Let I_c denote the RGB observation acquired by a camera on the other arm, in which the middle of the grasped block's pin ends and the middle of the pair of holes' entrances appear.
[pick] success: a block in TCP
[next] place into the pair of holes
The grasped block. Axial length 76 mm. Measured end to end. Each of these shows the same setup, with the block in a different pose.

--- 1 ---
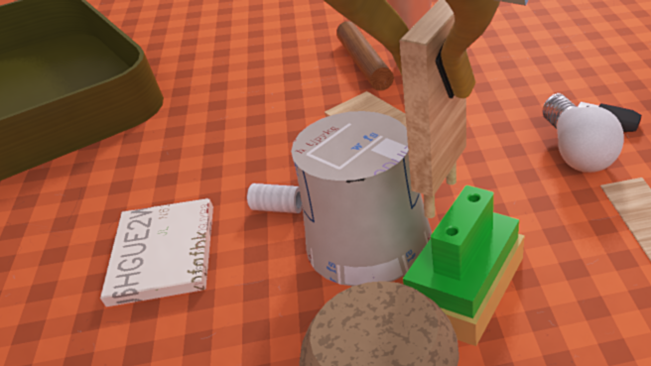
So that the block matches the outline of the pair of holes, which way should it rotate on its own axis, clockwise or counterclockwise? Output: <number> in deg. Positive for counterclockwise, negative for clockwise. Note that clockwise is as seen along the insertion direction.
-2
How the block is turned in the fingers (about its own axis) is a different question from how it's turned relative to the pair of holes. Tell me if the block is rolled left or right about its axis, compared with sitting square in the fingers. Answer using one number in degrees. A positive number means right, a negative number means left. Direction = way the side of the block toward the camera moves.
+4
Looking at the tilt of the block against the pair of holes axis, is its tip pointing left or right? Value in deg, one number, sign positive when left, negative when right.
+1
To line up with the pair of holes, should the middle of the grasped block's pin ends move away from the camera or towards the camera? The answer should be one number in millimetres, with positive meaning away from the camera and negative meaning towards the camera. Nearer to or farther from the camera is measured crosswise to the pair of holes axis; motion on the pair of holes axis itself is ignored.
-6.9
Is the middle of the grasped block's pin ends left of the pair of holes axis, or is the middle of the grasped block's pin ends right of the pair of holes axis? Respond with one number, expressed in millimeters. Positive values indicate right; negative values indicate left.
-8.8
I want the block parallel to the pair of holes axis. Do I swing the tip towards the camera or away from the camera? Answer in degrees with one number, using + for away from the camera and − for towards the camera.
-2
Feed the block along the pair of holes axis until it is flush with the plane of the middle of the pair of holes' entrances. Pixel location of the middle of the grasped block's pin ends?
[441, 203]
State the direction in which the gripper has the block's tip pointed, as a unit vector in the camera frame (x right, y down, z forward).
[0.00, 0.67, 0.74]
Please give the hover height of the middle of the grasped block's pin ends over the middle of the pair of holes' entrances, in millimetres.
2.6 mm

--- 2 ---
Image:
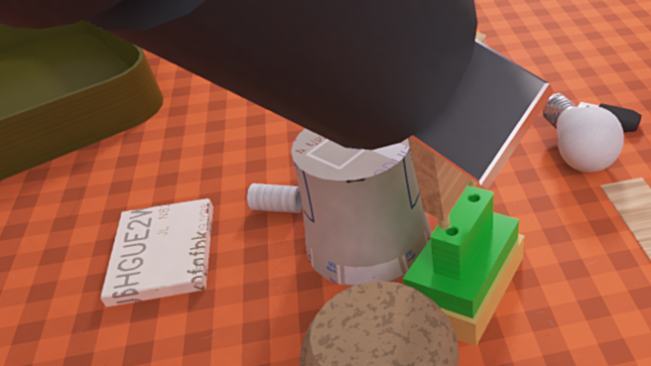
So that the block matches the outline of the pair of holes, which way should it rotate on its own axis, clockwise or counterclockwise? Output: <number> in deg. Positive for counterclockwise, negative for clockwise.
+6
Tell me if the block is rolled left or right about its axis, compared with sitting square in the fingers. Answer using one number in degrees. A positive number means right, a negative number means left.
+11
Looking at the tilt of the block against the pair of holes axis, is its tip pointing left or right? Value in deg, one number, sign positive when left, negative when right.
-2
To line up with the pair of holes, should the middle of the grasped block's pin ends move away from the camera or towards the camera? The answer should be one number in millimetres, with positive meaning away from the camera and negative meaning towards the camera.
+1.2
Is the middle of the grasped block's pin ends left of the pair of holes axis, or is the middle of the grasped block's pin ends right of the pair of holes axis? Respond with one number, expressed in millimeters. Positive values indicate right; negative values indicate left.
-1.8
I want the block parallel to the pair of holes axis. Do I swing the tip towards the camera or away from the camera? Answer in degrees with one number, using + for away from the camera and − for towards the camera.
-19
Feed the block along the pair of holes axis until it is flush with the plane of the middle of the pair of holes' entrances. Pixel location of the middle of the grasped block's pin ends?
[458, 215]
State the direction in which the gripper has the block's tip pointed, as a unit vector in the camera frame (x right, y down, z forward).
[0.05, 0.41, 0.91]
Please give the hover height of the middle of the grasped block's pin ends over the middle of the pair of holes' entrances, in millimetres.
6.4 mm

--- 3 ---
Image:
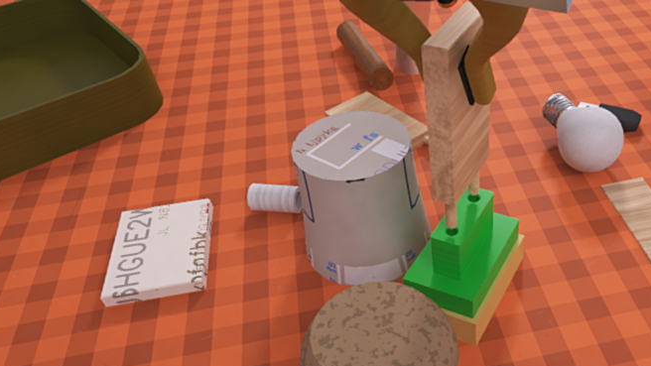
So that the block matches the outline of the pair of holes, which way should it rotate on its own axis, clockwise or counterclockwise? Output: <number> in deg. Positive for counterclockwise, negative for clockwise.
0
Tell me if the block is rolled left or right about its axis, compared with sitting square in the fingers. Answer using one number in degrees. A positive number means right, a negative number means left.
0
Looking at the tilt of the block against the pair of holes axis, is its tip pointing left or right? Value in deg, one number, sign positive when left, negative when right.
0
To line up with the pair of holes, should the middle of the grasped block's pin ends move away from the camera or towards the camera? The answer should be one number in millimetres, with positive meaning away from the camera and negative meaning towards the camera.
0.0
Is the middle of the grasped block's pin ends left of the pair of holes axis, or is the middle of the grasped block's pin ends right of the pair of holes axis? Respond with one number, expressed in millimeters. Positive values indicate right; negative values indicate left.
0.0
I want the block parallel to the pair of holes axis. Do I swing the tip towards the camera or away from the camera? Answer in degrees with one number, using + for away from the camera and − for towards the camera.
0
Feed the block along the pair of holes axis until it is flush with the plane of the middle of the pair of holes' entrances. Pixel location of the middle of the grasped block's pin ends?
[463, 213]
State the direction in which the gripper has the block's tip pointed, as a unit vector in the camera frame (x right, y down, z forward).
[0.02, 0.69, 0.73]
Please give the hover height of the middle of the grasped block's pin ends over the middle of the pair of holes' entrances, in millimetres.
2.7 mm
